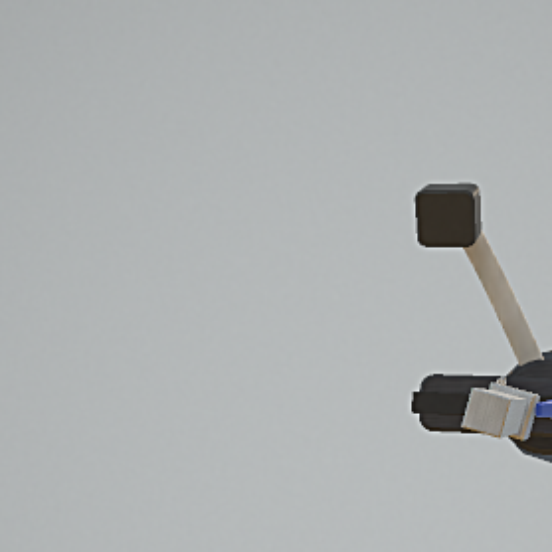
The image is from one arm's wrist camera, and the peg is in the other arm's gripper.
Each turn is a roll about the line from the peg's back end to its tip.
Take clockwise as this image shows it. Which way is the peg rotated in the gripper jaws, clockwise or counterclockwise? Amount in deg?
14° clockwise

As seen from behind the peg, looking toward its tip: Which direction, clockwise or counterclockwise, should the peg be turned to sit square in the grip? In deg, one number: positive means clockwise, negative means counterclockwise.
+14

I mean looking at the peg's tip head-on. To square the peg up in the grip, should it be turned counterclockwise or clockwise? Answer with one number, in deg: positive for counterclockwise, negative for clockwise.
+14
